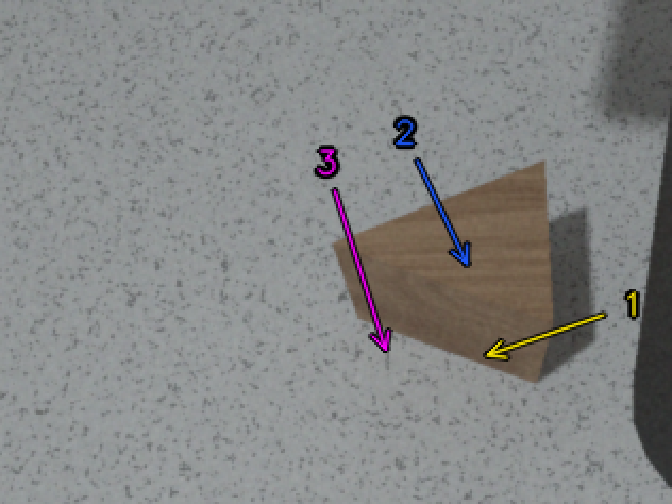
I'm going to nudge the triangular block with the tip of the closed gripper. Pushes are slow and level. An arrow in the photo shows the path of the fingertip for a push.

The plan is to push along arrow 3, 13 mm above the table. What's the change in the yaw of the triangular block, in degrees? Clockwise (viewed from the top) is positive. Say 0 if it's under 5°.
-53
